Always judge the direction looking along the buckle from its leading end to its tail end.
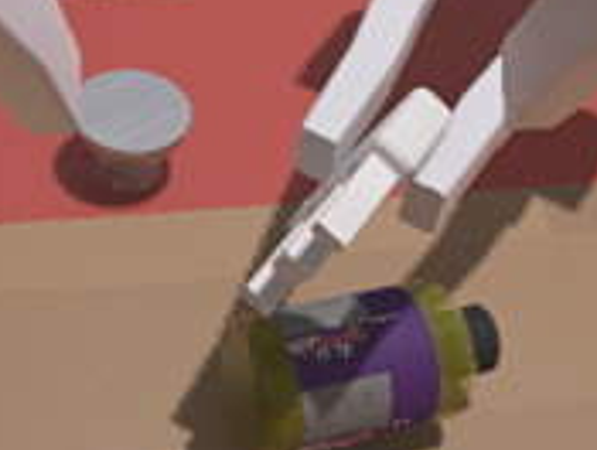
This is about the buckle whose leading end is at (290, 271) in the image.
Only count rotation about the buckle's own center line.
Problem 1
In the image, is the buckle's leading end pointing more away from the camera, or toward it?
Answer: toward

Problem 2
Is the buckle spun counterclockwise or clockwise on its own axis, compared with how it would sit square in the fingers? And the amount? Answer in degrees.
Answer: clockwise, 23 degrees
